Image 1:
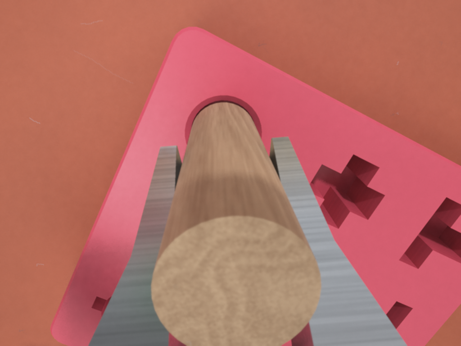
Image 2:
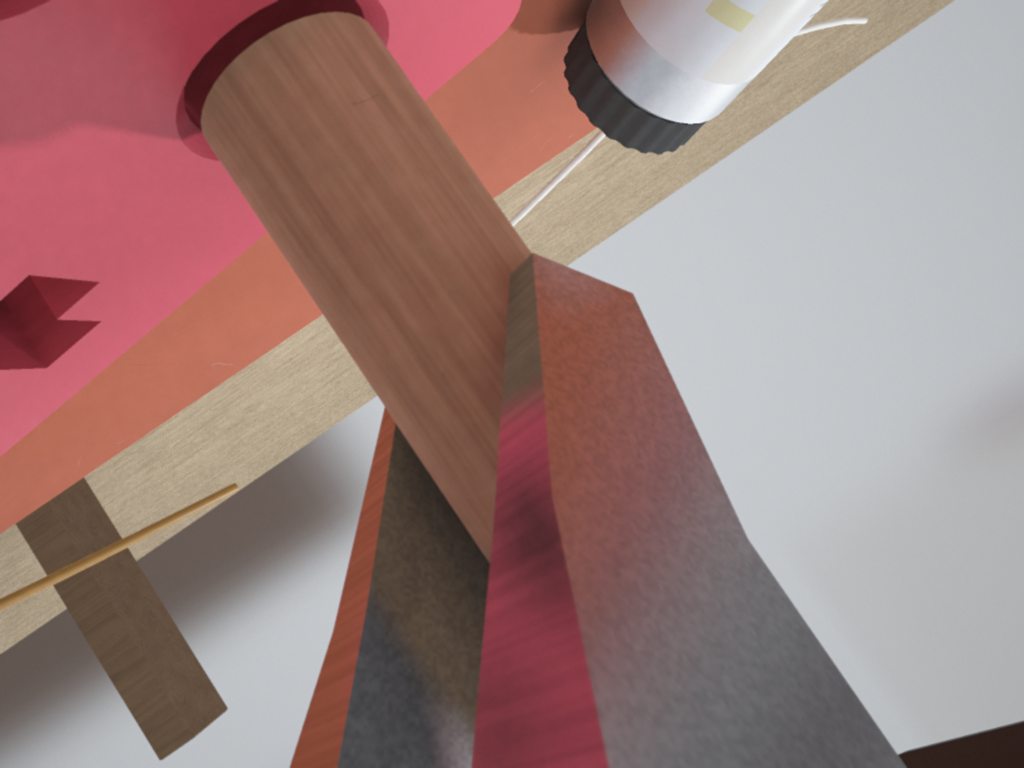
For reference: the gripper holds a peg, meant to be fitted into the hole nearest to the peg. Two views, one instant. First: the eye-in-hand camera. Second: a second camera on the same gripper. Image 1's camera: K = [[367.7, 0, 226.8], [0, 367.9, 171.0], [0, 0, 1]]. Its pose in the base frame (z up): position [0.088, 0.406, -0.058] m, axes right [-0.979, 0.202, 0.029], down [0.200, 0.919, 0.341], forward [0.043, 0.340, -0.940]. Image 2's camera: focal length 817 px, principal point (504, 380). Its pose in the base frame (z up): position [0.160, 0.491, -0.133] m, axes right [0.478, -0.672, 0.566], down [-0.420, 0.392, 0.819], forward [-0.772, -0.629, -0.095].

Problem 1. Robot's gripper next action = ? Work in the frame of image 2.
It's lined up and straight, so push it straight in.
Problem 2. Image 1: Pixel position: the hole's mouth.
(223, 134)
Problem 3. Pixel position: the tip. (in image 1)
(223, 134)
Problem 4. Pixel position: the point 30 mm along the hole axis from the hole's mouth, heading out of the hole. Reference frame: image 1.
(225, 161)
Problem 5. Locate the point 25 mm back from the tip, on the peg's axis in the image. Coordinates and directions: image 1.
(225, 157)
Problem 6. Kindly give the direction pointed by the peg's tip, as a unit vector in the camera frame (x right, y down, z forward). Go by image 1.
[-0.03, -0.34, 0.94]
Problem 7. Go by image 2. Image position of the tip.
(293, 89)
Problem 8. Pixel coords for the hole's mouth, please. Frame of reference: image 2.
(288, 81)
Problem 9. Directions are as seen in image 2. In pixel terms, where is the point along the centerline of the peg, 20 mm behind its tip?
(392, 233)
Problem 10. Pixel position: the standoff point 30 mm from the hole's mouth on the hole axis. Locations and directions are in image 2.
(438, 299)
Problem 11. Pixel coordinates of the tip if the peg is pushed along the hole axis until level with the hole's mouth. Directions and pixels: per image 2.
(288, 81)
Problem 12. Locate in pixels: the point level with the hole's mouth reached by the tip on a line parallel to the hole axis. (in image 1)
(223, 134)
